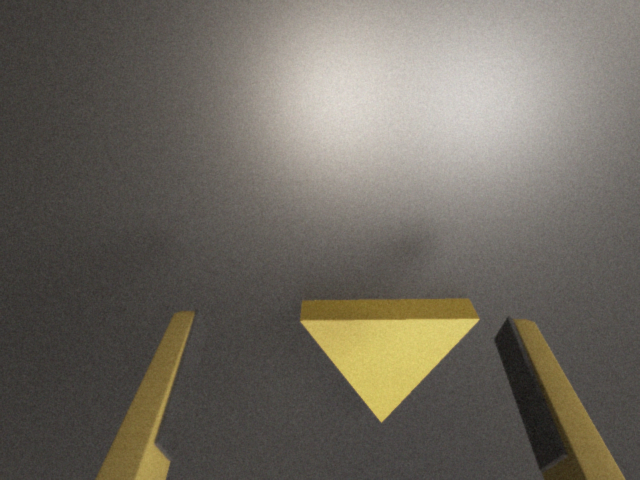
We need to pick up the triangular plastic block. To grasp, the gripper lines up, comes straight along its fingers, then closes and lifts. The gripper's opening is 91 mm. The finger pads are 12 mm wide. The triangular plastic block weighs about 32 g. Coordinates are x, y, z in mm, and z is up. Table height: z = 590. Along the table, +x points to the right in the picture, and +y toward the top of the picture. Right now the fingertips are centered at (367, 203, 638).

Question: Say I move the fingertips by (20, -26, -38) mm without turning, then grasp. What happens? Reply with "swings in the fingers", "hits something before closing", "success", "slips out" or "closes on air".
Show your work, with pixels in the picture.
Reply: Open fingertips: (285, 308) and (498, 313)
Their height above the table: 10 mm
Way in: clear.
The fingers overlap it by 6 mm from their tips.
Width at the pads: 74 mm
Once gripped, the pads press on it head-on.
Weight: about 32 g
Center of mass: (384, 347)
The pads can hold that.
Answer: success

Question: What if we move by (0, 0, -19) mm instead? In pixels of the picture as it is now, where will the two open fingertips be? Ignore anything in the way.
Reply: (219, 285) and (478, 291)

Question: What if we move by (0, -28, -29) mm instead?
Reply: (235, 325) and (455, 331)

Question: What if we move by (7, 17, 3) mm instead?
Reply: (216, 280) and (543, 288)

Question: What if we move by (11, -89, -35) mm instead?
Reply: (272, 410) and (453, 415)
